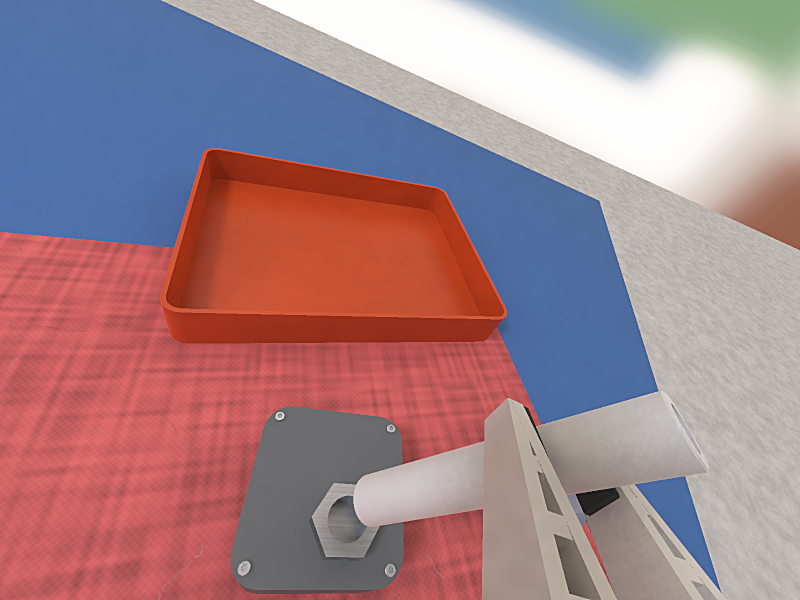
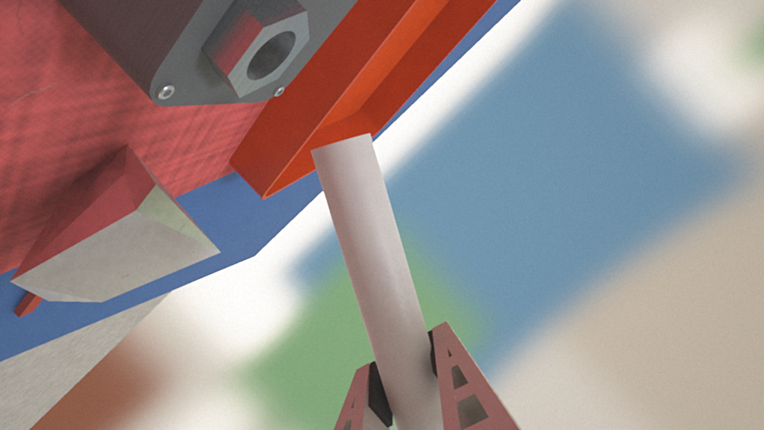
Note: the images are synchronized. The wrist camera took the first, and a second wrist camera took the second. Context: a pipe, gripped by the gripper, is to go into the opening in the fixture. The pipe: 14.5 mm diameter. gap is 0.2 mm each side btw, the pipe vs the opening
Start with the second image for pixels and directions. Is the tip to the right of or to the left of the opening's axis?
left
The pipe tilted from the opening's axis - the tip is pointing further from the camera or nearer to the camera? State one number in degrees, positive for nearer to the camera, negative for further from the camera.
8
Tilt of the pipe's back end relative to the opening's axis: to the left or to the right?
left
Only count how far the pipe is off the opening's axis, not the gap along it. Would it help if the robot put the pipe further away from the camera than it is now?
No
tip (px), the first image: [371, 499]
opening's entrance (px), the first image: [348, 518]
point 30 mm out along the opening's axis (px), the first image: [367, 498]
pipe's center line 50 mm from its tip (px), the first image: [511, 468]
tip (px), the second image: [340, 142]
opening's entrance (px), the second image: [271, 56]
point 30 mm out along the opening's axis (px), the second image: [361, 151]
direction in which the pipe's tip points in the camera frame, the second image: [-0.28, -0.95, -0.15]
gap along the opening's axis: 24.8 mm
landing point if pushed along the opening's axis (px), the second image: [267, 64]
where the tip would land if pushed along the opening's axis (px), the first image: [355, 515]
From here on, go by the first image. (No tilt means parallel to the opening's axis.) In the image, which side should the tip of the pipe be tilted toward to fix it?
Right
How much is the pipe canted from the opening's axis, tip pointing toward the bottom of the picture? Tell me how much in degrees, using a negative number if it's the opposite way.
-1
